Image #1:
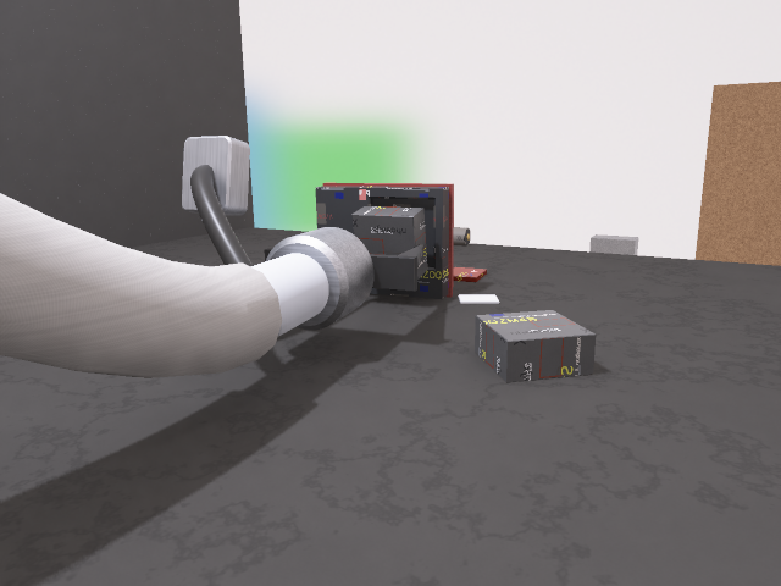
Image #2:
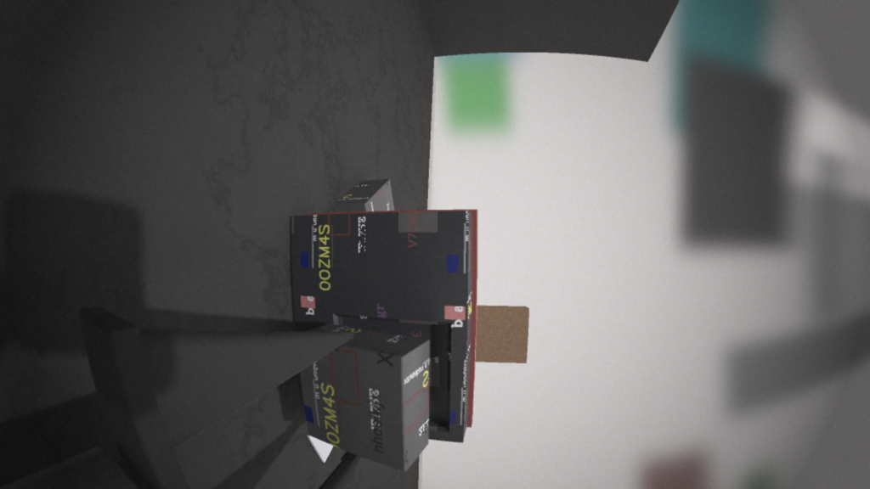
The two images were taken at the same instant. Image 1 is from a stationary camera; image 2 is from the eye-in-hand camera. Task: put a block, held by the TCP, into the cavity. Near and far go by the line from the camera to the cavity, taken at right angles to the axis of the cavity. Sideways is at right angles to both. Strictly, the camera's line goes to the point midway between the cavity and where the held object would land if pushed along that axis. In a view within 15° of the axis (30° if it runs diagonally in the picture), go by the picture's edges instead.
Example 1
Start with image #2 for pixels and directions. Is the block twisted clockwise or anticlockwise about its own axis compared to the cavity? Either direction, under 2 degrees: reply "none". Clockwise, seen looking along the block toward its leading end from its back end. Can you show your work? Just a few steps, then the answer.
Across its leading end, its midline runs from (376, 331) to (380, 429)
Matched to the cavity, that would run from (376, 331) to (380, 429)
So it's rolled about 0°
So: none
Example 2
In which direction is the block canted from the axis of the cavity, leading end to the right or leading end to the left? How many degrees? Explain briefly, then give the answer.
Leading end at (377, 384)
20 mm back along its center line: (354, 399)
If it were straight, that would be at (361, 402)
The difference has a component of 7.2 px to the left
At about 2.21 px/mm, that's 7.2 / 2.21 = 3.3 mm
Its back end leans asin(3.3 / 20) = 9° that way, so its leading end points to the right
So: right, 9 degrees
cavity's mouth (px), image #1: (401, 232)
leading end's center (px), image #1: (396, 237)
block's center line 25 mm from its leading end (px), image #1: (385, 246)
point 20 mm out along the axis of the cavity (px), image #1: (393, 236)
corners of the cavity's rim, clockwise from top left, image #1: (369, 198), (433, 199), (433, 267), (371, 264)
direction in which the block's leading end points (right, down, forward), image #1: [0.39, -0.39, 0.84]
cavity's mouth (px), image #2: (390, 376)
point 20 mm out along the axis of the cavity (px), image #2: (376, 392)
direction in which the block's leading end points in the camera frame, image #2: [0.37, 0.02, 0.93]
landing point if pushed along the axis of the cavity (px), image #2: (385, 375)
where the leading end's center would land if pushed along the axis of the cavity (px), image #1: (400, 235)
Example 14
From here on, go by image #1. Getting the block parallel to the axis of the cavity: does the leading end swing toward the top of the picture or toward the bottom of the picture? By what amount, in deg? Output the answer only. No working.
down, 9 degrees
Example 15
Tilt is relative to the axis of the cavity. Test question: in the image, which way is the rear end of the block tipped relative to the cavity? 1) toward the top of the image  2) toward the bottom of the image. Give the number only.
2
